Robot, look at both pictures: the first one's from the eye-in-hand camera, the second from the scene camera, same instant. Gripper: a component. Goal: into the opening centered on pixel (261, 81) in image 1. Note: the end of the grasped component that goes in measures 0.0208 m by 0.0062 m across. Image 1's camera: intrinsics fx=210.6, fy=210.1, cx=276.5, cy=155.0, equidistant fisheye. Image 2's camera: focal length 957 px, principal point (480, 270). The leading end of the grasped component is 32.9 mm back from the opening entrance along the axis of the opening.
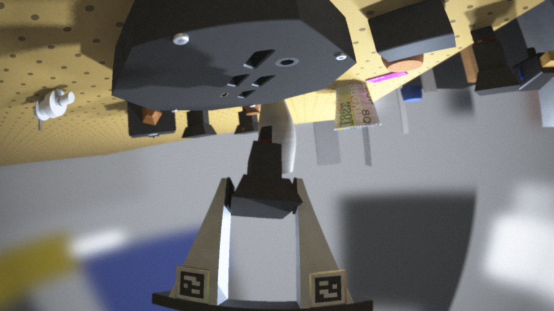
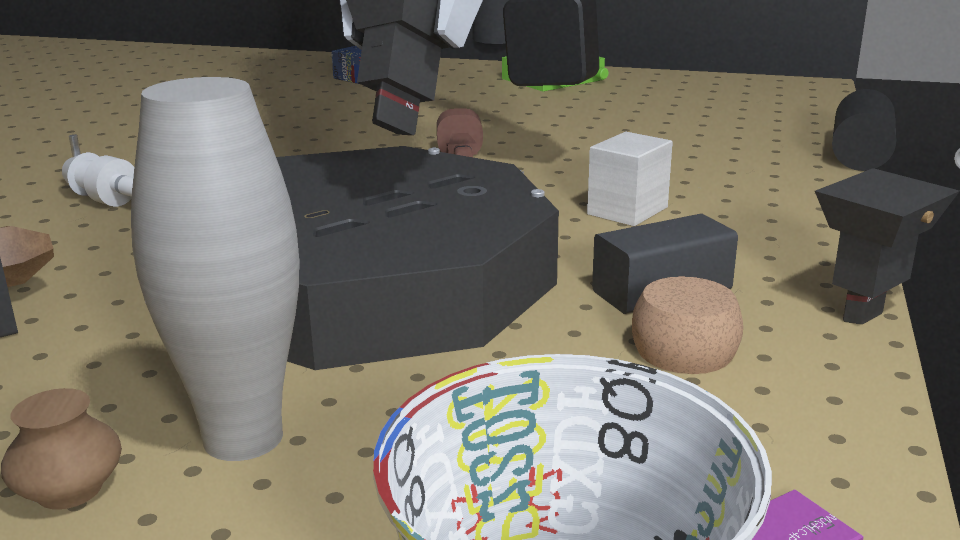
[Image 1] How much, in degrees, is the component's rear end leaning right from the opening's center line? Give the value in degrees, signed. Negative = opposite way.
-7
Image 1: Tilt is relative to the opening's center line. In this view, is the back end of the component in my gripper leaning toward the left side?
Yes
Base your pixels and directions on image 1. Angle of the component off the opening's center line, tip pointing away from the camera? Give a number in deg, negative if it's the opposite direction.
33
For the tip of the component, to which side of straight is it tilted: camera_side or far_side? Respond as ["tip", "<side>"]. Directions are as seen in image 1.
["tip", "far_side"]
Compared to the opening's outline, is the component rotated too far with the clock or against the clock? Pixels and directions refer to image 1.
against
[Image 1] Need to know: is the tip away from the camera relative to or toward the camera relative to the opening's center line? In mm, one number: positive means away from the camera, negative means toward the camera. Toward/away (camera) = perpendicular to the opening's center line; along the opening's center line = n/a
5.9
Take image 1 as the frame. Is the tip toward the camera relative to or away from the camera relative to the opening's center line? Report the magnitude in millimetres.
away, 5.9 mm
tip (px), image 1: (264, 134)
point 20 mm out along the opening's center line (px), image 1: (265, 112)
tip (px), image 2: (390, 128)
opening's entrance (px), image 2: (408, 207)
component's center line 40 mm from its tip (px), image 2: (405, 25)
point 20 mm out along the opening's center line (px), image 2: (406, 158)
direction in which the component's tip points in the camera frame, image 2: [-0.13, 0.98, -0.14]
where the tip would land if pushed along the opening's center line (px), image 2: (395, 211)
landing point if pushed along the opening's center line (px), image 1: (258, 84)
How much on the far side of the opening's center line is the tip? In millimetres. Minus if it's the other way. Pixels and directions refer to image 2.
-3.7
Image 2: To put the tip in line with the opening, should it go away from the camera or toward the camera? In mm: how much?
away, 3.7 mm
